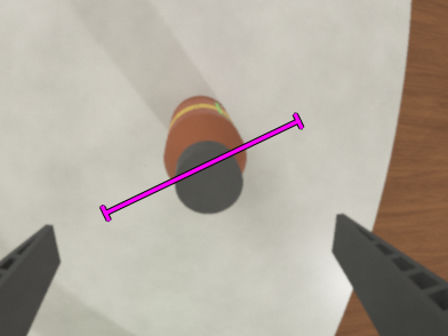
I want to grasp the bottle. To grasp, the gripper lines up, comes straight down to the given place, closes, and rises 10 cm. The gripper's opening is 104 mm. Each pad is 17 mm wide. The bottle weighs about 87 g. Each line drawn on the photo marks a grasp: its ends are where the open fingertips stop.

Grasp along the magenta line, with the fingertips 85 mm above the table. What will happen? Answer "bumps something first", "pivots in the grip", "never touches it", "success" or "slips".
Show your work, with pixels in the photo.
Open fingertips: [105, 213] and [298, 121]
Way in: clear.
The fingers overlap it by 23 mm from their tips.
Width at the pads: 32 mm
Once gripped, the pads press on it about 25° from head-on.
Weight: about 87 g
Center of mass: [203, 143], 1 mm horizontally from the middle of where it's gripped
The pads can hold that.
Answer: success
